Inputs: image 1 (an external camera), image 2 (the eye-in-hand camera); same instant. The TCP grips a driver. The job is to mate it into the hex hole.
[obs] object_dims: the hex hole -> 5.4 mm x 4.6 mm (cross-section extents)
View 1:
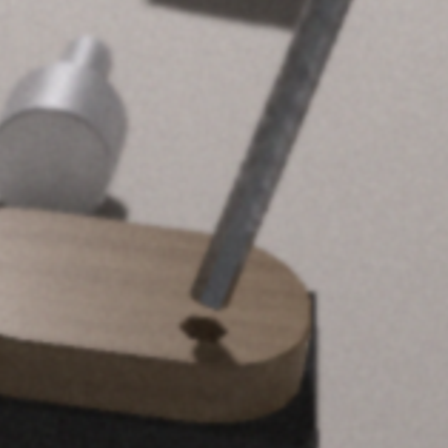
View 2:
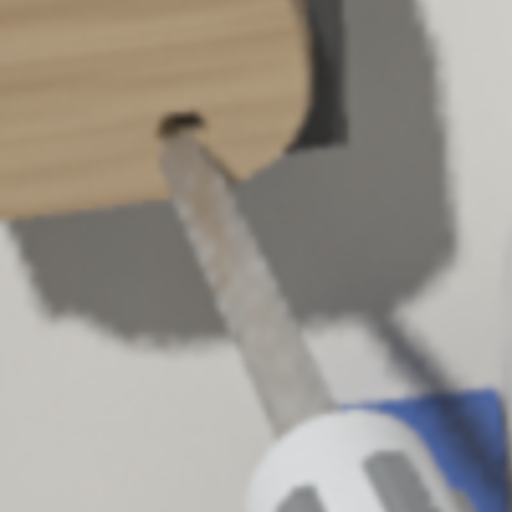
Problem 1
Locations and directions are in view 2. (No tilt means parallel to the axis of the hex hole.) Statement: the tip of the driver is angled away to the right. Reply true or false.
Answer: false

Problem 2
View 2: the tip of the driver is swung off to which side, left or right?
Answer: left

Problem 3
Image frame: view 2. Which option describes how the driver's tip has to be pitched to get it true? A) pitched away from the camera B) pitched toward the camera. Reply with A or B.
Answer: B
